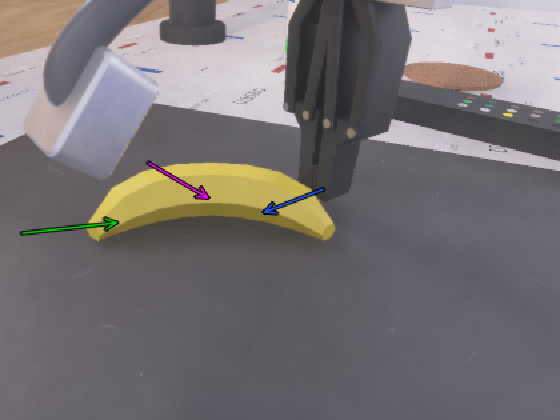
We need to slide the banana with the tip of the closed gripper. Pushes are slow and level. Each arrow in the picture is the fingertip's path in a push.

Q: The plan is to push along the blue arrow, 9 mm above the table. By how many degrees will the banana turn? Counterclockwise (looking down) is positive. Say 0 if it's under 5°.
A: -23
